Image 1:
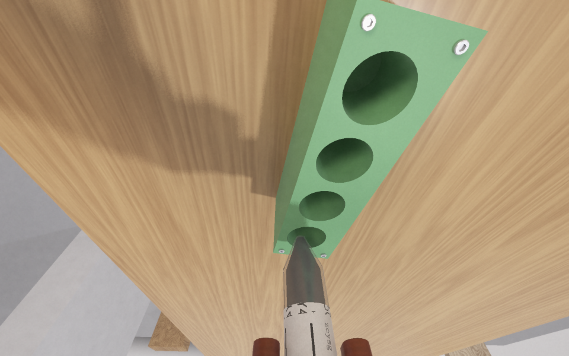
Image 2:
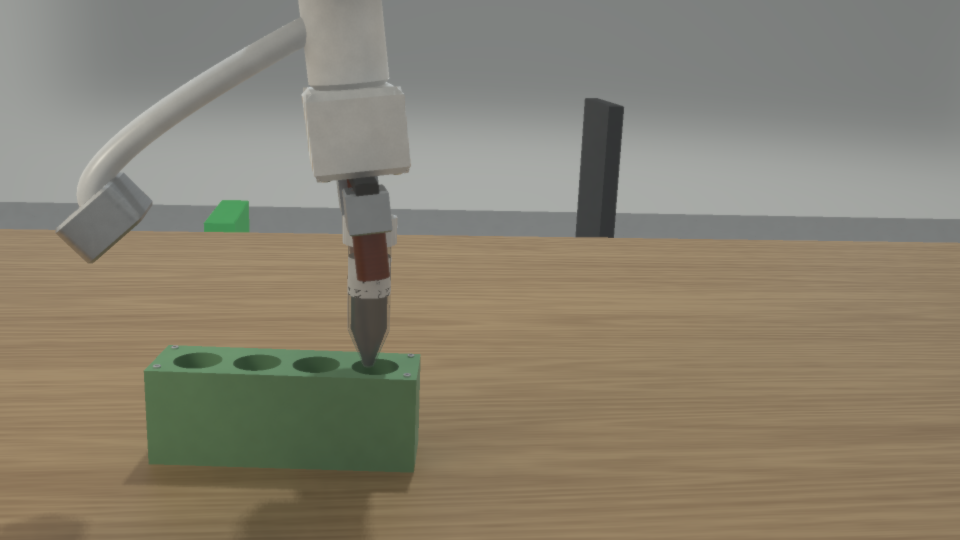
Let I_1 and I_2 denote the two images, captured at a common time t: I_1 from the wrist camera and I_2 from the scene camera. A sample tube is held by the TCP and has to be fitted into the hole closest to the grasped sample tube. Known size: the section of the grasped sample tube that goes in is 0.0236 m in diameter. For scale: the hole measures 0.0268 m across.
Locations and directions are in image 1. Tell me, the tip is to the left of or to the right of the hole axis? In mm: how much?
left, 4.1 mm
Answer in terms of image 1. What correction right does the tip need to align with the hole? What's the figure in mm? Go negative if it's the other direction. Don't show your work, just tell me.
4.1
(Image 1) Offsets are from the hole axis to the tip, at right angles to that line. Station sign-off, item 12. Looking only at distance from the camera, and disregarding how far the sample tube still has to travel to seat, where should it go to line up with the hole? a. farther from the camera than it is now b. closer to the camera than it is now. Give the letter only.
a
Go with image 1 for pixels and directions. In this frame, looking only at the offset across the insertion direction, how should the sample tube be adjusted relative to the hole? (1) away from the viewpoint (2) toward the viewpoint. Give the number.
1
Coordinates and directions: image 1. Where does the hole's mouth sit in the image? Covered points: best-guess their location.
[306, 238]
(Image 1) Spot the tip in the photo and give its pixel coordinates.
[300, 237]
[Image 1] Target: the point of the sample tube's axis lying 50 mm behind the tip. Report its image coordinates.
[308, 328]
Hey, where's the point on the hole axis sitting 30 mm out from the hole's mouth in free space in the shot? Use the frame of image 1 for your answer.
[310, 284]
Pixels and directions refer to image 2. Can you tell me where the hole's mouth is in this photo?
[375, 366]
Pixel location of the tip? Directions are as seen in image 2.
[368, 365]
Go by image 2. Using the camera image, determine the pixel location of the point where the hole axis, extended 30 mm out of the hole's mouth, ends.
[375, 316]
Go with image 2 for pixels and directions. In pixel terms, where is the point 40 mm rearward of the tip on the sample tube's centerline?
[369, 297]
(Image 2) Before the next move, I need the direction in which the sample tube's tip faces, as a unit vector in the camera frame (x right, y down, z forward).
[-0.04, 0.97, 0.23]
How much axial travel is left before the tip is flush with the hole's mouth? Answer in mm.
2.4 mm
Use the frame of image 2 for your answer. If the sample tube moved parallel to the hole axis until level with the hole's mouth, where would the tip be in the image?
[368, 369]
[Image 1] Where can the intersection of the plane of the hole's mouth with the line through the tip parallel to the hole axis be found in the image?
[300, 234]
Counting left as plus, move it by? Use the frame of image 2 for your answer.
-3.9 mm
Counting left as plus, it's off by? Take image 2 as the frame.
3.9 mm
